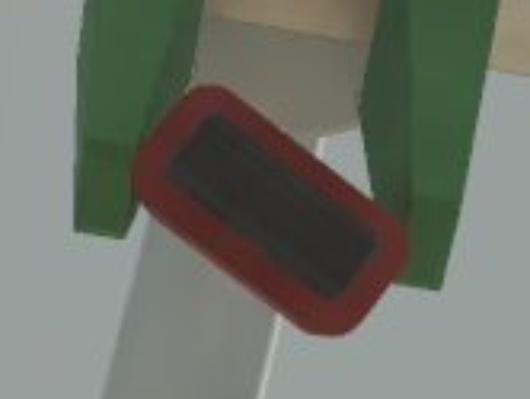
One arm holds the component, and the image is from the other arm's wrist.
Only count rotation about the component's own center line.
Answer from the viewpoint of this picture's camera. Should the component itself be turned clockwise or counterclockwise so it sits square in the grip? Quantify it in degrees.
counterclockwise, 28°

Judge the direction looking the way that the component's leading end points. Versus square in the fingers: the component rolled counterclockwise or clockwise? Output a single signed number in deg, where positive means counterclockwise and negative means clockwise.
+28

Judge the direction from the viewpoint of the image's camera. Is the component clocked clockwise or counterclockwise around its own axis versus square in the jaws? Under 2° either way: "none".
clockwise

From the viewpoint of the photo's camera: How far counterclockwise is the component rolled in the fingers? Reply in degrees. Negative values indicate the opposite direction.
-28
